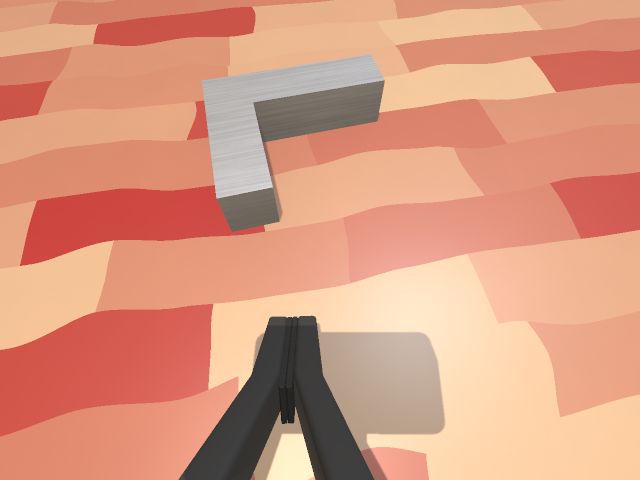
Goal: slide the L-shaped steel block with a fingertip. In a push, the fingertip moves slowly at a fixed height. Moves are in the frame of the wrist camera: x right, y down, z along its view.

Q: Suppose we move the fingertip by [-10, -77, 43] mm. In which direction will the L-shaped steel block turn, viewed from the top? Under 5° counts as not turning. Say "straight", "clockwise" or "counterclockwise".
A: straight

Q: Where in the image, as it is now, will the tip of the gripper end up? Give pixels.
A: [280, 160]

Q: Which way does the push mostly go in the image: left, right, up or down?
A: up

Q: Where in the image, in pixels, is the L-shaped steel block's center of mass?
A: [277, 124]

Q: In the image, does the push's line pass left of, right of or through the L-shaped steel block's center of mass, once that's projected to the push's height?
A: Through it
